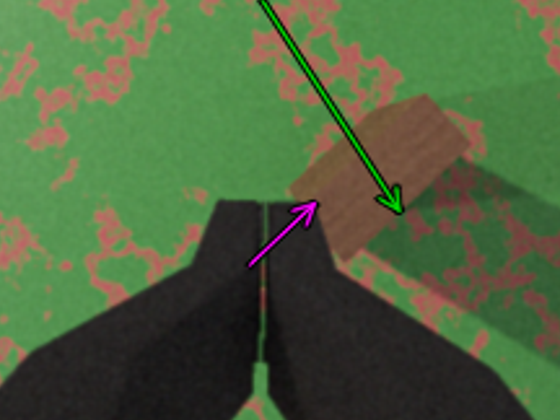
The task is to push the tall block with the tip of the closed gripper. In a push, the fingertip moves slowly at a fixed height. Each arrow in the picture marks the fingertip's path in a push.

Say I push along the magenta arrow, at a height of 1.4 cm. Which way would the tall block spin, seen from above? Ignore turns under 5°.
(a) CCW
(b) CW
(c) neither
c
